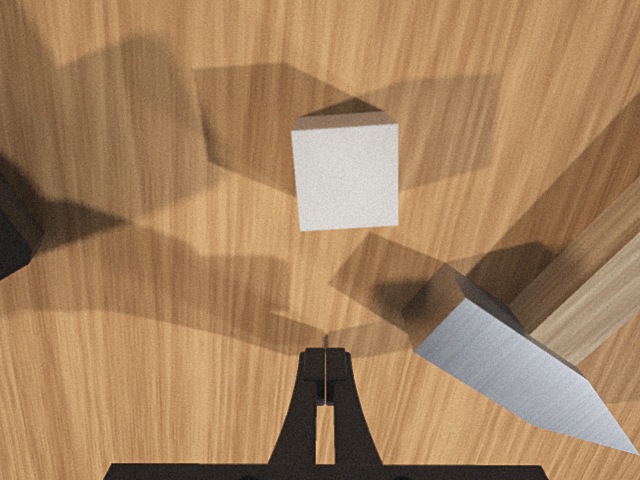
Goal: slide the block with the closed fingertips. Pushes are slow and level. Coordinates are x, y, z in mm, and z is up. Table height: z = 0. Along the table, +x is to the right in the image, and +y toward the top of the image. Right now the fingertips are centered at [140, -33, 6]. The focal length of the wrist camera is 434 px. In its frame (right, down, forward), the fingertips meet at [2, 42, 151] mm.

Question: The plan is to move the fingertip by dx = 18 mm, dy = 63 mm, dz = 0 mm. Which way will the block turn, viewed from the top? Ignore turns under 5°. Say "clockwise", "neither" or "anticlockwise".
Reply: anticlockwise

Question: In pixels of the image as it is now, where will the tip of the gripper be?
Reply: [386, 183]

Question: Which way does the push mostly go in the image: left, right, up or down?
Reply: up

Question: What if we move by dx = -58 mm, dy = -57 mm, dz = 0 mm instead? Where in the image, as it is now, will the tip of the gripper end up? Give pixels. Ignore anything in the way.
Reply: [179, 474]

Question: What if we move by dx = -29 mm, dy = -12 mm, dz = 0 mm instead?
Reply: [242, 386]
